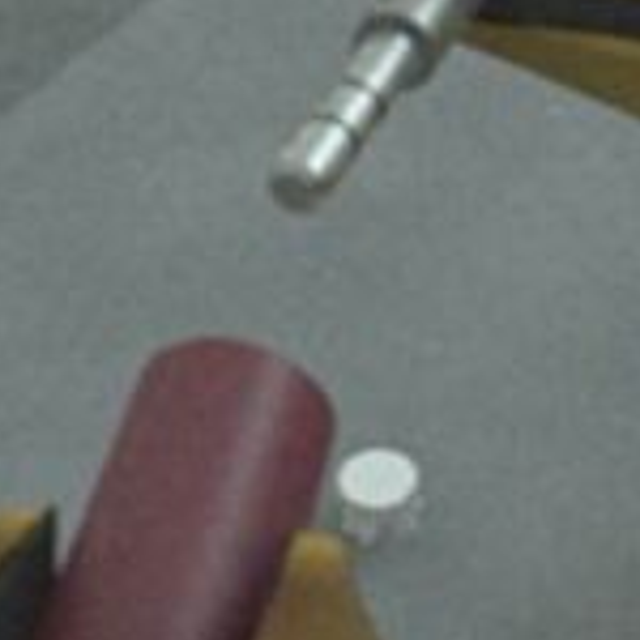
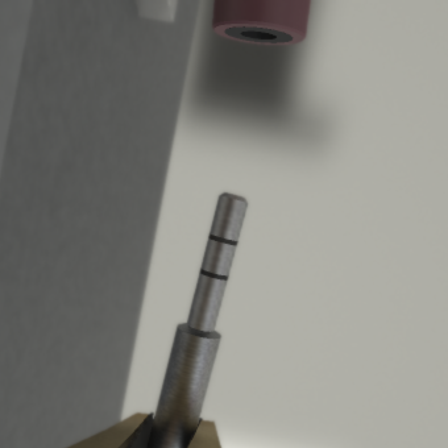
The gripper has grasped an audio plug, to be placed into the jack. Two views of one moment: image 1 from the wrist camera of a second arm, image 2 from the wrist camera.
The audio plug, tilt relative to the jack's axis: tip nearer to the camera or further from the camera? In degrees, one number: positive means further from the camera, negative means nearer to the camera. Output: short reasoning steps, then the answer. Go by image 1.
Tip at (292, 192)
30 mm back along its center line: (393, 52)
If it were straight, that would be at (355, 15)
The difference has a component of 19.2 px further from the camera
At about 7.22 px/mm, that's 19.2 / 7.22 = 2.7 mm
Its rear end leans asin(2.7 / 30) = 5° that way, so its tip points nearer to the camera
Final answer: -5

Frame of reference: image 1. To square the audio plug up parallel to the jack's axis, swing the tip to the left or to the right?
Right

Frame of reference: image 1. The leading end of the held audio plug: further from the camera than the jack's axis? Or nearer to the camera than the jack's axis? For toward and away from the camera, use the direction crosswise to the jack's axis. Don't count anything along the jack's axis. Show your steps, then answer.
Image 1: tip at (292, 192), jack at (238, 405)
Image 2: tip at (234, 194), jack at (258, 35)
Let g be the gap along the axis, d the offset away from image 1's camera, and s the offset to the right in image 1
s ≈ -1.6 mm
In image 1 it looks 21.3 mm out along the axis: 0.78 g - 0.62 d = 21.3
In image 2 it looks -1.4 mm across the axis (right is positive): -0.91 d - 0.41 s = -1.4
Solving: g = 29.1 mm, d = 2.3 mm
Final answer: Further
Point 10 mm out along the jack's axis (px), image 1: (266, 321)
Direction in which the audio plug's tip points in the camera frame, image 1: [-0.38, 0.55, -0.74]
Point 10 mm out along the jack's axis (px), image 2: (252, 94)
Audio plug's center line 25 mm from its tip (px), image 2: (205, 309)
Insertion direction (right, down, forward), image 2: [0.10, -0.94, -0.33]
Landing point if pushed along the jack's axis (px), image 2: (251, 37)
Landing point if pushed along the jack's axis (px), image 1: (214, 414)

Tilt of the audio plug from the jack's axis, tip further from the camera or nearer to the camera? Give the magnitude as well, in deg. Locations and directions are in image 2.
7° further
